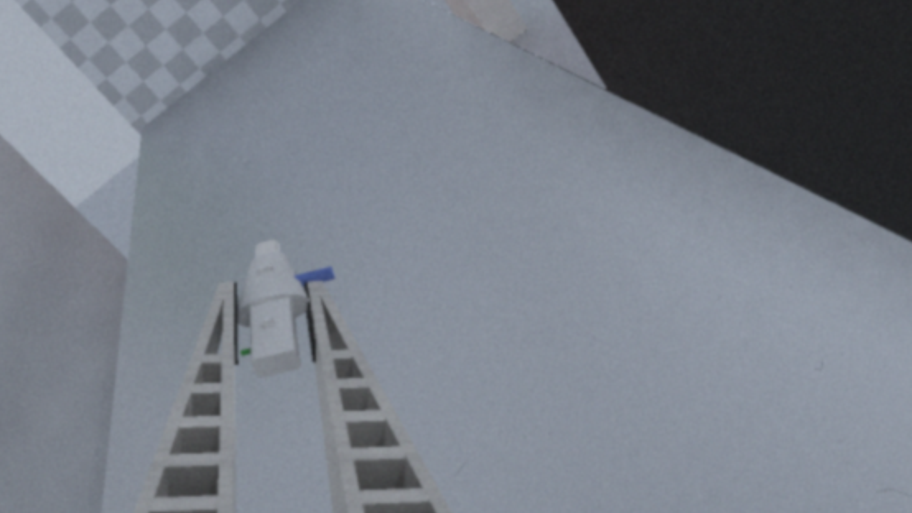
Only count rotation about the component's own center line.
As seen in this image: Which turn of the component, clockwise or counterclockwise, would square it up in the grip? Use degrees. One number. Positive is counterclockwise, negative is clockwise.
-15
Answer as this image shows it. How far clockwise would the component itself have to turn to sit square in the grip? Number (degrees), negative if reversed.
15
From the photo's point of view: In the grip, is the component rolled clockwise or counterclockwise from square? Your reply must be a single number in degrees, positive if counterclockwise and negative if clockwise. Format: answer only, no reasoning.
15
